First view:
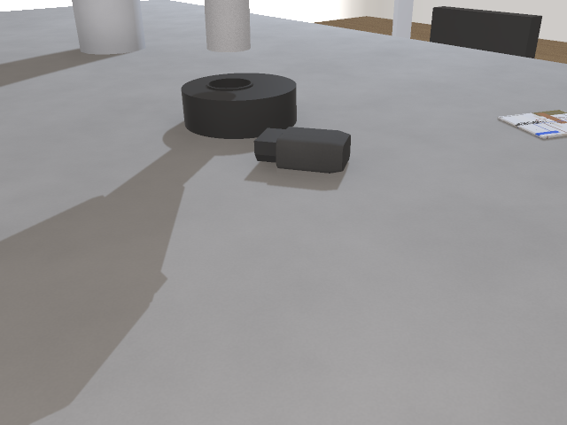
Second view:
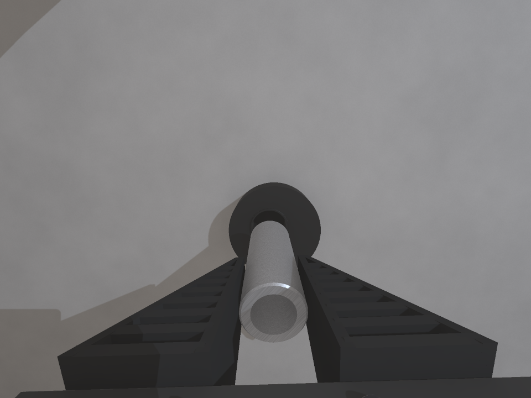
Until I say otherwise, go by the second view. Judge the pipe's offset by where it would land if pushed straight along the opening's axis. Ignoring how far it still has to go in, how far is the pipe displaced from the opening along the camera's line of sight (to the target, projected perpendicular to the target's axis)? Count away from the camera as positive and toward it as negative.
+1.2 mm
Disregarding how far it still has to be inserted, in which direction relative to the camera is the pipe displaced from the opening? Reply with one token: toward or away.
away
